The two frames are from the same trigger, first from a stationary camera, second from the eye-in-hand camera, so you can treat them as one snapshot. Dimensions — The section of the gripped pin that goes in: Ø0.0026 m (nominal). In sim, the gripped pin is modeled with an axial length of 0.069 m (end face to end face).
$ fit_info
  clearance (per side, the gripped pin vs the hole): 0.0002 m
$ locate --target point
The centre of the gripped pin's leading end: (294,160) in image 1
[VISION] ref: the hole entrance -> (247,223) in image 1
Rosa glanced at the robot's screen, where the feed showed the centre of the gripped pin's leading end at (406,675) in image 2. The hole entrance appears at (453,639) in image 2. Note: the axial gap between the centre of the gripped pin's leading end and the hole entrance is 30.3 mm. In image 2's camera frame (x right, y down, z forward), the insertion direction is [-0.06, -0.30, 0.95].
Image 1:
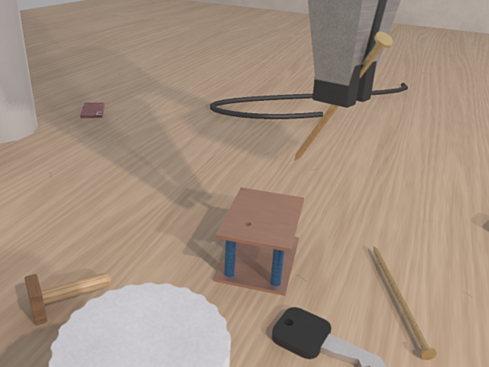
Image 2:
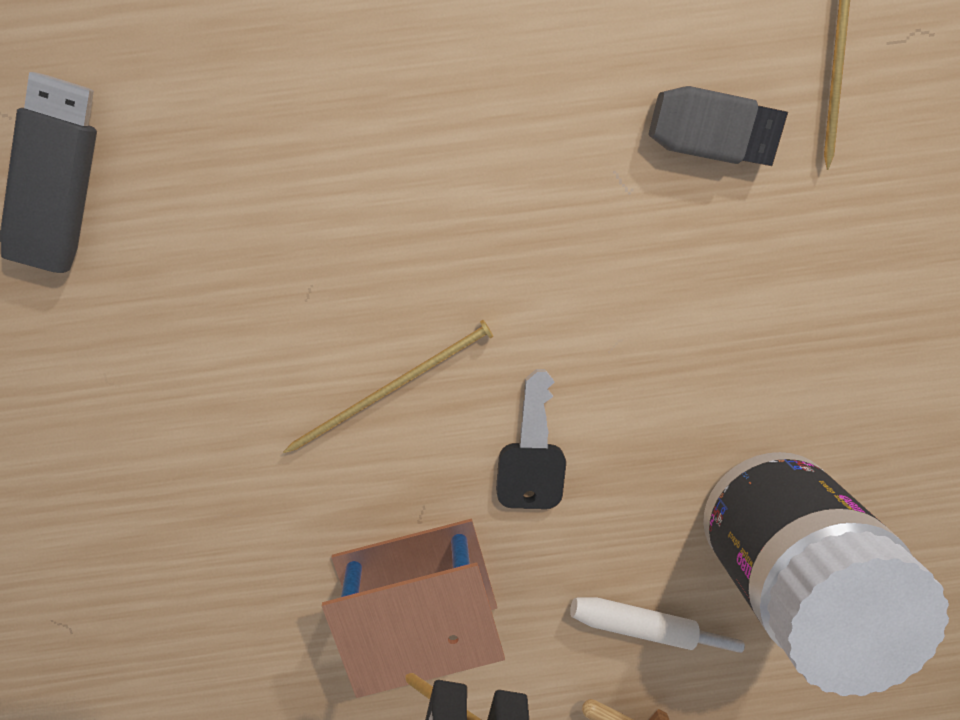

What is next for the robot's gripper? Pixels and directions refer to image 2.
Tilt the gripped pin's tail end 17.6 deg to the left and 28.8 deg away from the viewer, pivoting on its tip. Shift the gripped pin 1.22 cm to the right and 1.42 cm away from the viewer. Then push it straight in.
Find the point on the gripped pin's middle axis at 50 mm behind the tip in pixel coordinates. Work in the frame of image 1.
(353,81)
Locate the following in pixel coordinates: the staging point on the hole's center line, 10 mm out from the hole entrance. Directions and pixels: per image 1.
(249,204)
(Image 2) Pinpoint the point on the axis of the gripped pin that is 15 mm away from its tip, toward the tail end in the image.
(425,688)
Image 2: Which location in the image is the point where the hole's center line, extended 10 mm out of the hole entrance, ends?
(454,663)
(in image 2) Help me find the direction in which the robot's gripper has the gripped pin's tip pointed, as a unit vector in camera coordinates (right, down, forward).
[-0.36, 0.19, 0.92]
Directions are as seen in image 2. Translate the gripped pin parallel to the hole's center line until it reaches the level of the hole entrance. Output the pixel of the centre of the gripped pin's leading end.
(408,598)
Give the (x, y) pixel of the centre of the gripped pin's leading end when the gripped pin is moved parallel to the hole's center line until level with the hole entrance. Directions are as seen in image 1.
(287,220)
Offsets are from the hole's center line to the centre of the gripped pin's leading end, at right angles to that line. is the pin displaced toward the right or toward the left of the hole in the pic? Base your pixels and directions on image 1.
toward the right
